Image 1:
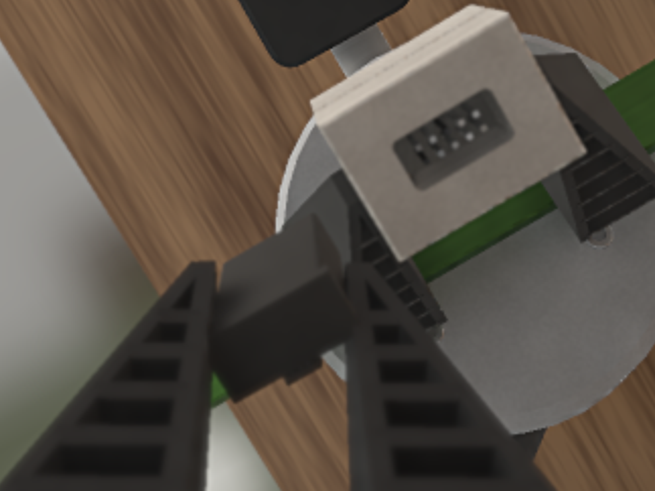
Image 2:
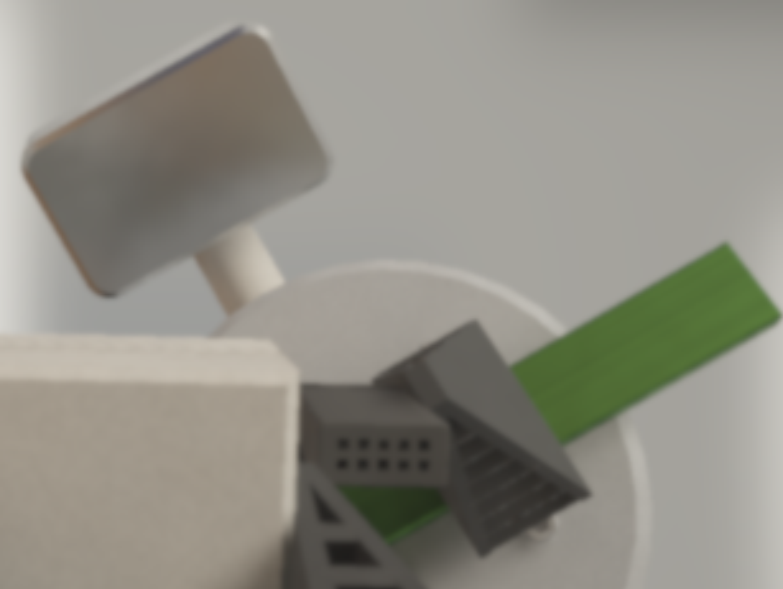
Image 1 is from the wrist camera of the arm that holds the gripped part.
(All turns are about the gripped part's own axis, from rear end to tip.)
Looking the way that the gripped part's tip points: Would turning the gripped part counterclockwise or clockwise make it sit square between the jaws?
clockwise
